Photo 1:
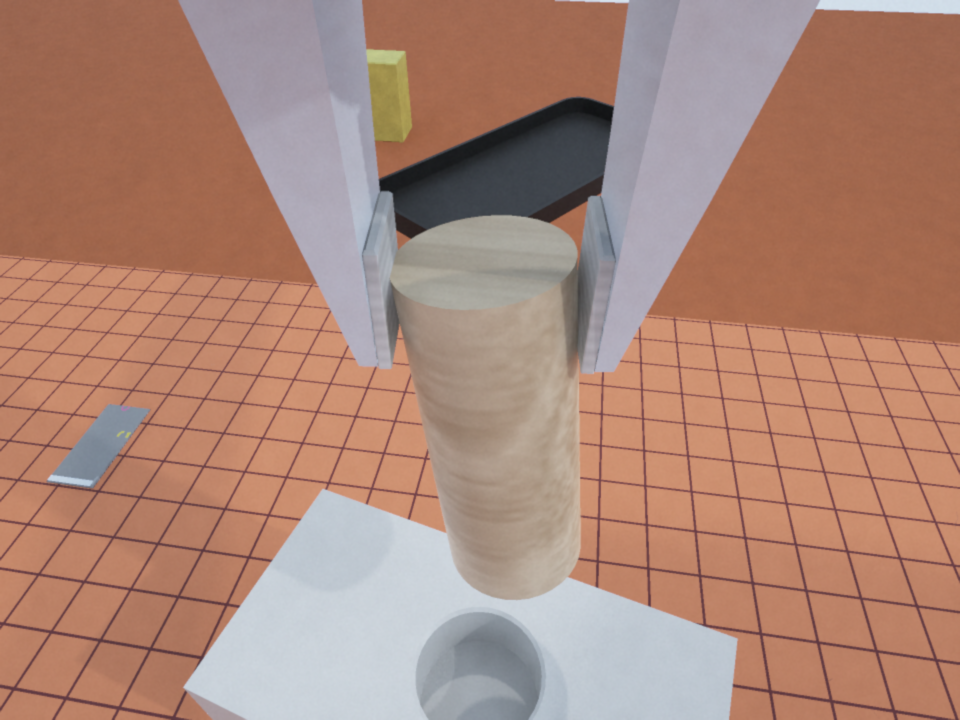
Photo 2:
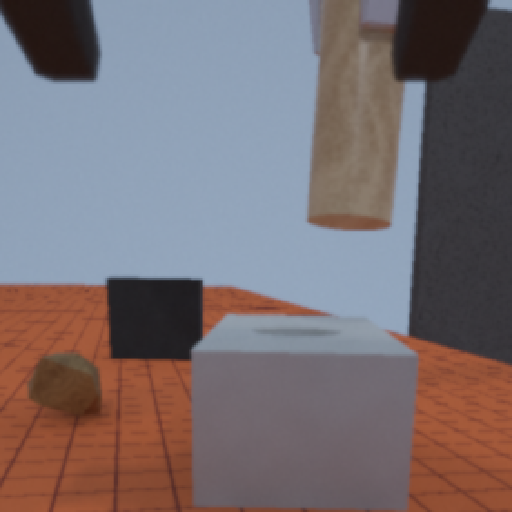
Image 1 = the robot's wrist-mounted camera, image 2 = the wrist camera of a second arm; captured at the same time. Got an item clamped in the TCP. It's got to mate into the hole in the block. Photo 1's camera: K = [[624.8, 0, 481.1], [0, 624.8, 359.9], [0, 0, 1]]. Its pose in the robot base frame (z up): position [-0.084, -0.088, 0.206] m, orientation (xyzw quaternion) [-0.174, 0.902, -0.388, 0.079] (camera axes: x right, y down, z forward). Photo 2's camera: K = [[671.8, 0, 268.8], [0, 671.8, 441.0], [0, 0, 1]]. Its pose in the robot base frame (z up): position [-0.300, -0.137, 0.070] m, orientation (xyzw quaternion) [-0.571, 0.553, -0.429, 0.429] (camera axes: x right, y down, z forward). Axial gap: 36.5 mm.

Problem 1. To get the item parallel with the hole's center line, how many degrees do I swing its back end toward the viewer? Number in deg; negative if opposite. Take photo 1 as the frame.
5
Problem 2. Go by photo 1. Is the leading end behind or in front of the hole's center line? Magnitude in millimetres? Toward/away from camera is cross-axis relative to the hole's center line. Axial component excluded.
behind, 14.7 mm
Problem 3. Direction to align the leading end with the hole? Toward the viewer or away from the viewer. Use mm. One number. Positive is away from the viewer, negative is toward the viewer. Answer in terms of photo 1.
-14.7
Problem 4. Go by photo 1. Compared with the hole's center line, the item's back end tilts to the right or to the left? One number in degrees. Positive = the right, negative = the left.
-6
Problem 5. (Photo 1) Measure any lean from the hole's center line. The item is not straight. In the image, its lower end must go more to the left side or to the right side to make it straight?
left
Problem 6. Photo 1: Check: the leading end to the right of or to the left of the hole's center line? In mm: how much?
right, 8.0 mm
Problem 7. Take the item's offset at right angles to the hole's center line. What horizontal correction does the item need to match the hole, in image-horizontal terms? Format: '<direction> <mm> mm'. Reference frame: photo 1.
left 8.0 mm
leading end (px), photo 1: x=515, y=540
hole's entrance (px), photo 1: x=478, y=672
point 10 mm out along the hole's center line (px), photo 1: x=478, y=655
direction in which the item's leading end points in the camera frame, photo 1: [0.10, 0.78, 0.61]
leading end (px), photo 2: x=348, y=223
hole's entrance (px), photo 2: x=296, y=330
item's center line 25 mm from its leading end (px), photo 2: x=355, y=145
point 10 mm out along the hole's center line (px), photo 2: x=297, y=301
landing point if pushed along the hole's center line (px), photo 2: x=343, y=332
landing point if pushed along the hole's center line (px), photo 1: x=511, y=614
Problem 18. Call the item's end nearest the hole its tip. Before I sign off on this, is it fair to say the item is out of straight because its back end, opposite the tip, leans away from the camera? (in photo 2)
Yes
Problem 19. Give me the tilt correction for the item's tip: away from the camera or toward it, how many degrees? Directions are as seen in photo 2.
Away from the camera, 7°
